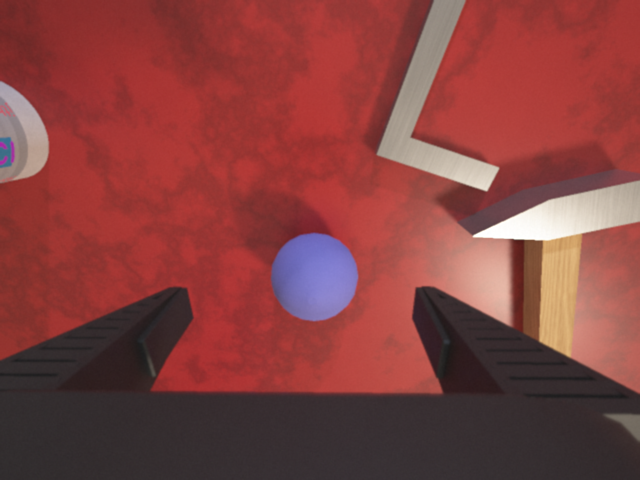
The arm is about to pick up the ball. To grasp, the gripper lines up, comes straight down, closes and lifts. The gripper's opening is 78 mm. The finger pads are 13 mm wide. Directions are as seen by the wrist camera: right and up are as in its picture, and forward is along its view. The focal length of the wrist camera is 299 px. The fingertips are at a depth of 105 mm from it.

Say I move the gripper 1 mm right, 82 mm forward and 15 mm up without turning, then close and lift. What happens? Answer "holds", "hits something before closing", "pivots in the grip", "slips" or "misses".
slips

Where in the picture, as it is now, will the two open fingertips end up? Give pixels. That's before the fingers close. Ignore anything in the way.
[249, 250] and [374, 249]

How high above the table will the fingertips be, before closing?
35 mm

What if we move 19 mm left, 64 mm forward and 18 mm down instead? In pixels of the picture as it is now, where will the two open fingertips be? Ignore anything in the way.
[205, 310] and [343, 310]

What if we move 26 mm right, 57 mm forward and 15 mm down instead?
[283, 308] and [428, 308]

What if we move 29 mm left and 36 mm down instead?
[110, 403] and [330, 405]

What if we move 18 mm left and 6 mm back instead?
[128, 306] and [364, 306]
